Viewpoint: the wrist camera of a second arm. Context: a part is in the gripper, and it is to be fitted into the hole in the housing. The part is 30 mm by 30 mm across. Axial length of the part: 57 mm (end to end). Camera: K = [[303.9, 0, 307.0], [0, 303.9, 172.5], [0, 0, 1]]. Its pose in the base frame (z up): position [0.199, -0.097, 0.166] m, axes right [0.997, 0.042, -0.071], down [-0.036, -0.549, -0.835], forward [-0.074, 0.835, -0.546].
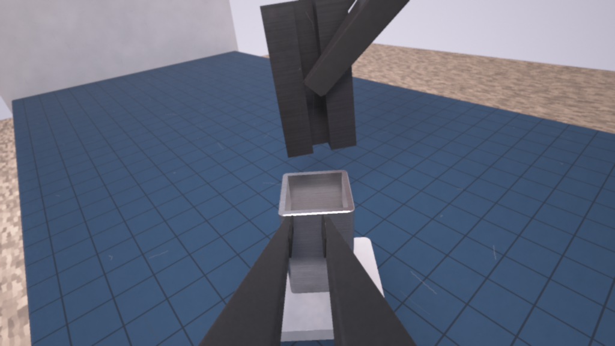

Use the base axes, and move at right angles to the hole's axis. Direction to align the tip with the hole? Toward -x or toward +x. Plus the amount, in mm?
2.5 mm -x
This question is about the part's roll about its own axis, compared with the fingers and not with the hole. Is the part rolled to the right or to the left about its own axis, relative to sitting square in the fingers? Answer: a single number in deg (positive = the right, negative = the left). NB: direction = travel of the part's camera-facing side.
-9
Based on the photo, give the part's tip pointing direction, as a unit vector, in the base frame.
[0.07, -0.06, -1.00]
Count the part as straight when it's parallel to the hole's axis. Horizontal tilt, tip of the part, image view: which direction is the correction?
Left
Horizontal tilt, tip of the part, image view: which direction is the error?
Right
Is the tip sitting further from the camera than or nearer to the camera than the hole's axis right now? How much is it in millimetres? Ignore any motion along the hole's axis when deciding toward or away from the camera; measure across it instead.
0.1 mm nearer
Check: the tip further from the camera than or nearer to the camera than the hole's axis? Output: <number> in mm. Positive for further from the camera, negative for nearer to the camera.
-0.1
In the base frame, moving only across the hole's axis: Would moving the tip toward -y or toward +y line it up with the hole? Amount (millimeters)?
0.1 mm -y
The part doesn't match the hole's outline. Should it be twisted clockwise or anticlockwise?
clockwise
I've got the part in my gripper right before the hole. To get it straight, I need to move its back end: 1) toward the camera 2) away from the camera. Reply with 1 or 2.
1
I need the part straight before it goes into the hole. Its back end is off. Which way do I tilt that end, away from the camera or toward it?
Toward the camera.
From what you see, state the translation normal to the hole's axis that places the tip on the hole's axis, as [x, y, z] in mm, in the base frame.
[-2.5, -0.1, 0.0]
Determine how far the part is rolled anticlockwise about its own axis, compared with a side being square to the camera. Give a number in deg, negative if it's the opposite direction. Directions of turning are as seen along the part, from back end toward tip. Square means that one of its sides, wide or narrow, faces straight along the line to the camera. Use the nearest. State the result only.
6
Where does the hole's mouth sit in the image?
(315, 190)
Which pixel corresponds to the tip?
(317, 138)
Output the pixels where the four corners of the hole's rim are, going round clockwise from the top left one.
(287, 175), (341, 172), (348, 207), (284, 211)
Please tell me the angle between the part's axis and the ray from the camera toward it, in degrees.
67
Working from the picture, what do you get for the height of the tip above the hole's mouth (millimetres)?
30.2
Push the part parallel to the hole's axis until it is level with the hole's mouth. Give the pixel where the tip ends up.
(320, 190)
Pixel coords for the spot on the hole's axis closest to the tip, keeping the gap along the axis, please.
(311, 138)
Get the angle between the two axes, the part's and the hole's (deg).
5
